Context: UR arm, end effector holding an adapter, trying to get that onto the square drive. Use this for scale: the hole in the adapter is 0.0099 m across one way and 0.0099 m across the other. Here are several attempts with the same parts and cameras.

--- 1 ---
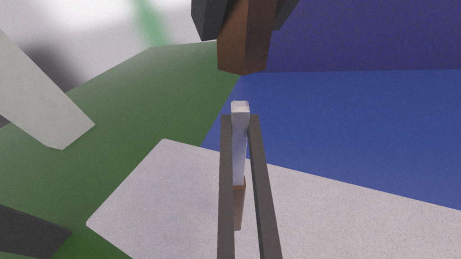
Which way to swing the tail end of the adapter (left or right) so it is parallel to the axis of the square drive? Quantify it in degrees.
1 degree left

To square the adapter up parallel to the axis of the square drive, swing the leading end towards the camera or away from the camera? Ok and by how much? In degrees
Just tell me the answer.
1 degree towards

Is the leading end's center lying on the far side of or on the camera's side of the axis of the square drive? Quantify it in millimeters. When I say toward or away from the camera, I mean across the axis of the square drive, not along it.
3.6 mm to the camera's side
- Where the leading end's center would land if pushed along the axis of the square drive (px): (239, 107)

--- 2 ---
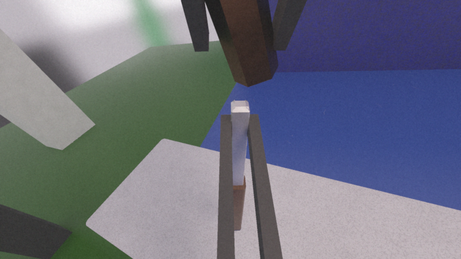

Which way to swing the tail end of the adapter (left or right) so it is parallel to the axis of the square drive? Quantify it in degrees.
19 degrees right

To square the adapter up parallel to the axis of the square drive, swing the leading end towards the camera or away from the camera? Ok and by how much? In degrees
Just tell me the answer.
4 degrees towards

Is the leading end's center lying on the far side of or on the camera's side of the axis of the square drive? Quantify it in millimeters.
4.3 mm to the far side
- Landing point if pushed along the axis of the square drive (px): (253, 99)

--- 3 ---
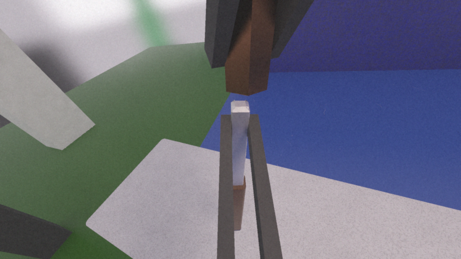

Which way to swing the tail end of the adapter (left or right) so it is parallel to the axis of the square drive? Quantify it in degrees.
2 degrees right

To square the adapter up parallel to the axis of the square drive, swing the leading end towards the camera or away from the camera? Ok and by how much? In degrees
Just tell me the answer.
5 degrees away

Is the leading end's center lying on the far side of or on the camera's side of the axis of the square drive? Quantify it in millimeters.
0.2 mm to the far side
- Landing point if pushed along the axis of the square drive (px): (244, 103)

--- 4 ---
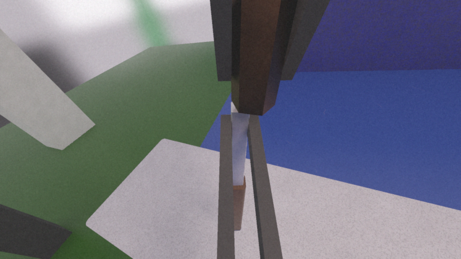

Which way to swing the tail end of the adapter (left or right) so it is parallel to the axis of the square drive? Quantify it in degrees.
0 degrees

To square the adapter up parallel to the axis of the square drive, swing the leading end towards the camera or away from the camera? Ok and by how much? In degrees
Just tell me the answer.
2 degrees towards

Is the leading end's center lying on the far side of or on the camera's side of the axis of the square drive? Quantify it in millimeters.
2.7 mm to the camera's side
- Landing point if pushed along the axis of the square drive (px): (252, 107)

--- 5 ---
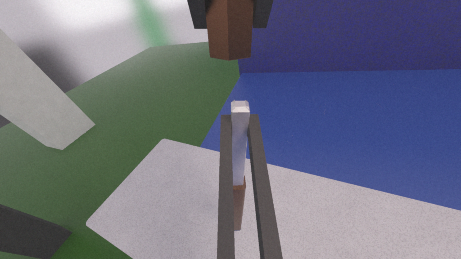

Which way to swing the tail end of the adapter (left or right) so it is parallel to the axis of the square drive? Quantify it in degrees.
1 degree right

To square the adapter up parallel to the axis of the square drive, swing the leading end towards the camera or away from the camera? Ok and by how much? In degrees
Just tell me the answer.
5 degrees away

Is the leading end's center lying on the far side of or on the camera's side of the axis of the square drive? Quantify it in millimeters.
10.1 mm to the far side
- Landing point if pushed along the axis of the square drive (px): (231, 93)

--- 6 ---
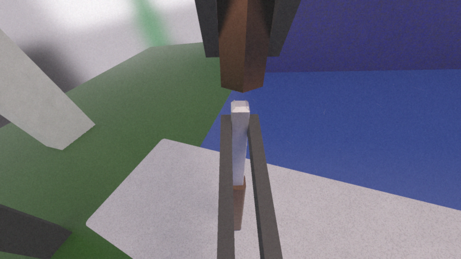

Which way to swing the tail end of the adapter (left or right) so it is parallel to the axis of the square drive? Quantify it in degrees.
0 degrees

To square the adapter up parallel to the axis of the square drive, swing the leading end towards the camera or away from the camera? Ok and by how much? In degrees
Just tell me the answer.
0 degrees

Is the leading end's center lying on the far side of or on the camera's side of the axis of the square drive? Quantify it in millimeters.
0.0 mm
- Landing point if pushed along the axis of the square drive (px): (240, 103)

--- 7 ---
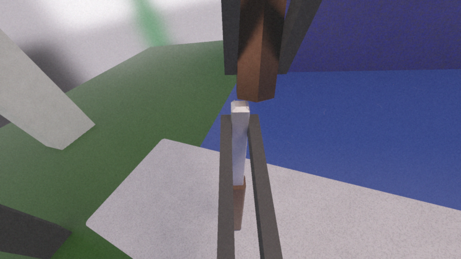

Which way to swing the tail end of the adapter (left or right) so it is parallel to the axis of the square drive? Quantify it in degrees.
2 degrees right

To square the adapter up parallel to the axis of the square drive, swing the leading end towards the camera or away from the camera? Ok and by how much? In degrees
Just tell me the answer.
11 degrees away

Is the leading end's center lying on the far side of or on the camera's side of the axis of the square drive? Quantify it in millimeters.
5.4 mm to the far side
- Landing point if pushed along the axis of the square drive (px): (253, 98)
